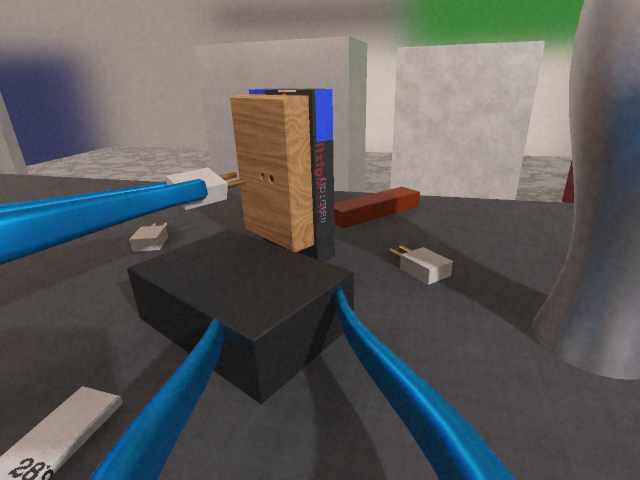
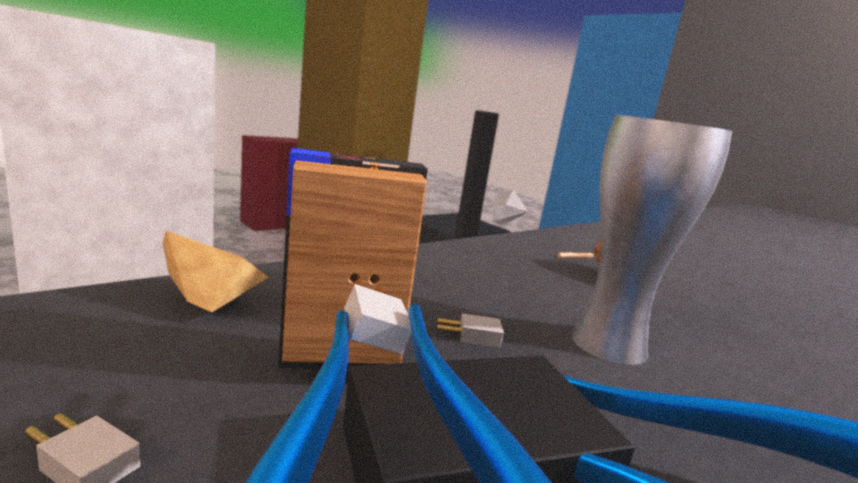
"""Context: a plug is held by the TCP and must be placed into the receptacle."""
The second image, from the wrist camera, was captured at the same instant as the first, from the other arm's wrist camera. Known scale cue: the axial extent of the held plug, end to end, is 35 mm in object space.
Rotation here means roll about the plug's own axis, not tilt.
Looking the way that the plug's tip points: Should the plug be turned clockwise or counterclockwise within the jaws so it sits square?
counterclockwise

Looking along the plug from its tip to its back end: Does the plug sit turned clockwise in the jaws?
no

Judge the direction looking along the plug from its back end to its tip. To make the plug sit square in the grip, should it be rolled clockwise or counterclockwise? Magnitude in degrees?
27.0° counterclockwise

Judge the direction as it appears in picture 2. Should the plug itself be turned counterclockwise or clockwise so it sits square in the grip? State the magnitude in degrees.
27.0° counterclockwise
